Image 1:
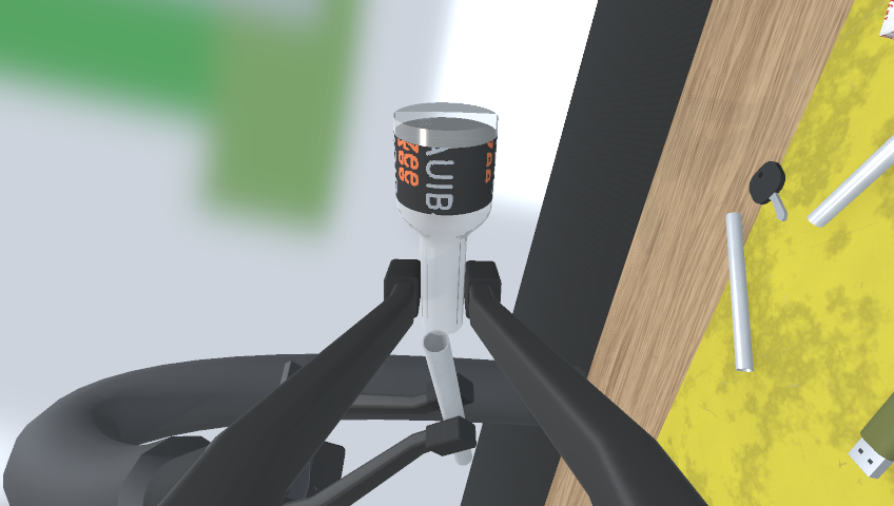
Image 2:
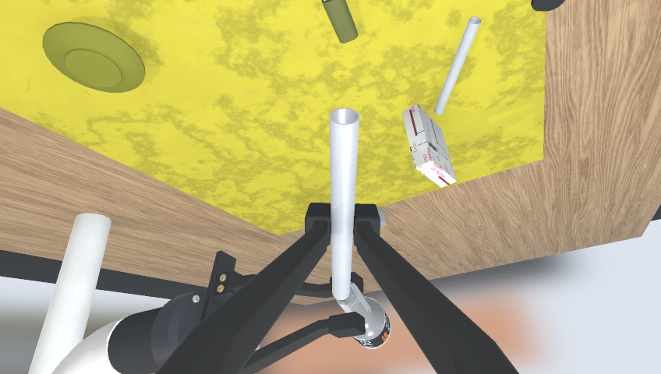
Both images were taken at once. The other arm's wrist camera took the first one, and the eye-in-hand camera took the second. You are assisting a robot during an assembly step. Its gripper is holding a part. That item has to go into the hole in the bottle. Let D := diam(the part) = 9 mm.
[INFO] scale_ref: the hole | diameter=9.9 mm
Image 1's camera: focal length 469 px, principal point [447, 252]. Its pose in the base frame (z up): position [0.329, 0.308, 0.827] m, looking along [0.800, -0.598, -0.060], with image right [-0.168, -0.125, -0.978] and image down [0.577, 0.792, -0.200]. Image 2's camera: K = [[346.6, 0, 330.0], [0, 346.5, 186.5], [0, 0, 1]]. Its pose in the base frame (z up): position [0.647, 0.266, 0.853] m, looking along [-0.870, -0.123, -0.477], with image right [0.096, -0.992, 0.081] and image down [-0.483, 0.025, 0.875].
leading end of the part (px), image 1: [435, 341]
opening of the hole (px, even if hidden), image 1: [441, 322]
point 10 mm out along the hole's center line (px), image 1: [441, 345]
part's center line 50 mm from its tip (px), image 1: [451, 407]
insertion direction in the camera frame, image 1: [0.02, -0.86, -0.52]
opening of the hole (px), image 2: [346, 293]
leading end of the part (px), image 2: [341, 291]
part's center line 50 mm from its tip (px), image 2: [342, 230]
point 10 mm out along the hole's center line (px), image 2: [341, 286]
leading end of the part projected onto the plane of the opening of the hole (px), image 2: [344, 296]
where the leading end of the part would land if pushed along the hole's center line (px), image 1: [435, 324]

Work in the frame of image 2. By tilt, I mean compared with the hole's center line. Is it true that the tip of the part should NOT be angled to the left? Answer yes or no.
yes

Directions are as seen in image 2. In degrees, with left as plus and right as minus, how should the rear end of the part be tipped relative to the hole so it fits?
+16.4°

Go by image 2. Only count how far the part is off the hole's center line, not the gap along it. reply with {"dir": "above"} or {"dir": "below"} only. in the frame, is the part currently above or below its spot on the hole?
{"dir": "below"}

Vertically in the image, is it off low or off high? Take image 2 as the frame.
Low

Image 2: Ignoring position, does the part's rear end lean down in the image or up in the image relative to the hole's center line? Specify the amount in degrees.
up, 7.1°

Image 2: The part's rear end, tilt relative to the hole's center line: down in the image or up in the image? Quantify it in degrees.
up, 7.1°
